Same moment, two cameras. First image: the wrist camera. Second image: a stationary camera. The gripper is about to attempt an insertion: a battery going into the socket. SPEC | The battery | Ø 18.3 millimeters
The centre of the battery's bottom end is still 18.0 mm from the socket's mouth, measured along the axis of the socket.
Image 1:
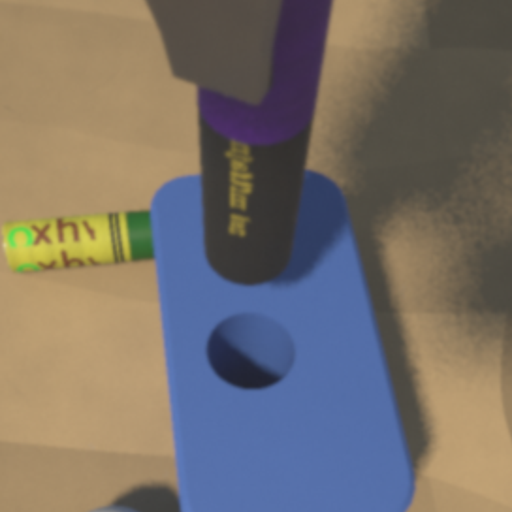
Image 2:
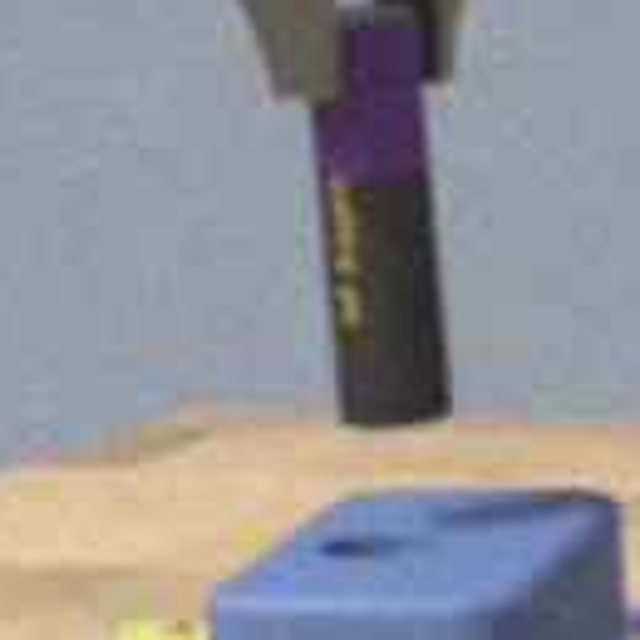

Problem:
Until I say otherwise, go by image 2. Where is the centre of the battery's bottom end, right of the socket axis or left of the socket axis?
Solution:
Right

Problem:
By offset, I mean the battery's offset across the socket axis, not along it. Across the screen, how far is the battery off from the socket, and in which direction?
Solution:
3.6 mm to the right

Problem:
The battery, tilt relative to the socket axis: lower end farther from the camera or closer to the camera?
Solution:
Farther

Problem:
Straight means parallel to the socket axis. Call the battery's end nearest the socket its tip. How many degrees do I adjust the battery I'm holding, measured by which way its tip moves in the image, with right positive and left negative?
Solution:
-3°

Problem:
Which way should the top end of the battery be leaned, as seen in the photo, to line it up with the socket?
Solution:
Right

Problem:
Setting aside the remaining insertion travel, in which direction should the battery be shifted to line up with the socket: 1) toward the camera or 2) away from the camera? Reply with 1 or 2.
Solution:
1

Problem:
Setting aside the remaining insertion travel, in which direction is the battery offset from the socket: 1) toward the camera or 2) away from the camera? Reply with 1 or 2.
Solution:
2
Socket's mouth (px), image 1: x=251, y=350
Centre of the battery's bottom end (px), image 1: x=248, y=248
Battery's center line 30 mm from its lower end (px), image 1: x=254, y=146
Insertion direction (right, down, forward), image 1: [-0.07, 0.42, 0.91]
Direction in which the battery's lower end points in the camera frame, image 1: [-0.05, 0.34, 0.94]
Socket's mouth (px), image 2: x=379, y=545
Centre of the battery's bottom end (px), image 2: x=396, y=417
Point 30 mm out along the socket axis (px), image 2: x=371, y=355
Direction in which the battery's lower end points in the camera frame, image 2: [0.09, 0.98, 0.16]
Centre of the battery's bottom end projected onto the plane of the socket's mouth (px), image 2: x=401, y=529
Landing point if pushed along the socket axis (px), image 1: x=243, y=297
